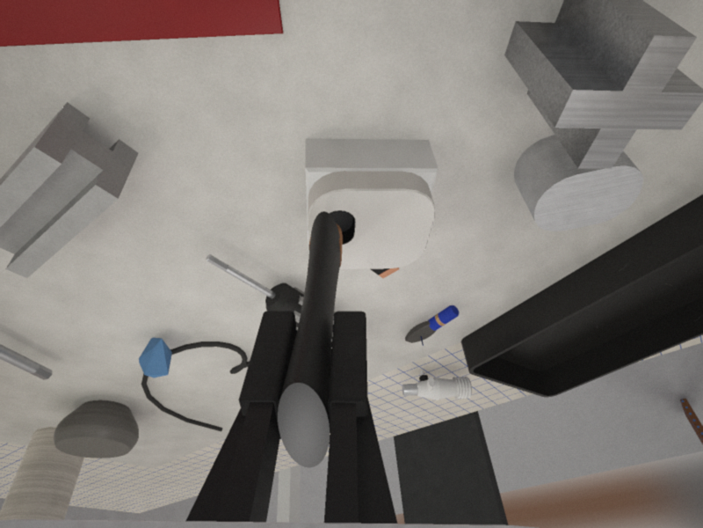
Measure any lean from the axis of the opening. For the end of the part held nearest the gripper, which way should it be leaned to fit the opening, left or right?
right
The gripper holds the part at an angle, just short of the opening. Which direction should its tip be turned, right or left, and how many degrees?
Left, 4.6 degrees
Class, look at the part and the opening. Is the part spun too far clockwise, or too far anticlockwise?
anticlockwise
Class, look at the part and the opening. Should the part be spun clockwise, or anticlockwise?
clockwise
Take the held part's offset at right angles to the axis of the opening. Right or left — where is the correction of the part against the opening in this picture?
Right
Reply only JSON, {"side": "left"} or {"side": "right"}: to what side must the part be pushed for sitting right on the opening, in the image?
{"side": "right"}
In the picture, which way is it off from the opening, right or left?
left
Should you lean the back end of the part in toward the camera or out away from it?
away
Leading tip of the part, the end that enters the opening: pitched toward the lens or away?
Away
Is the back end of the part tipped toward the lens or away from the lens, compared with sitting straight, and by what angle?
Toward the lens, 15.1°
